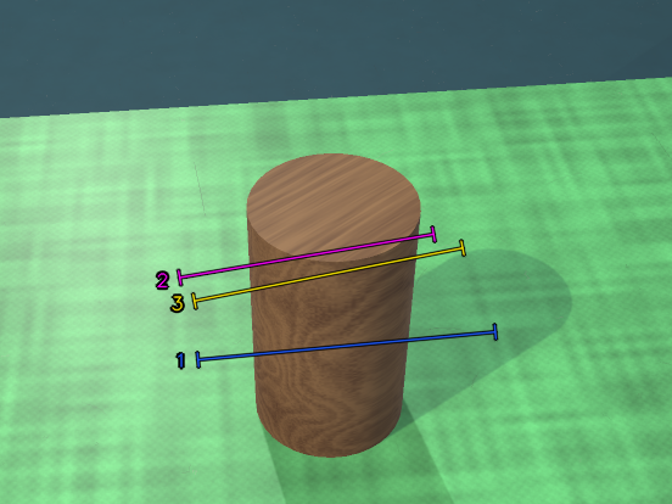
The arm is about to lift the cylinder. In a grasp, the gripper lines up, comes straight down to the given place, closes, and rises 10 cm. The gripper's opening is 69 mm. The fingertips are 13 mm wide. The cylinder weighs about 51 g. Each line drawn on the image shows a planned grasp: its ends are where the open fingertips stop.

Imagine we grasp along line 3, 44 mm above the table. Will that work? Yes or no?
Yes
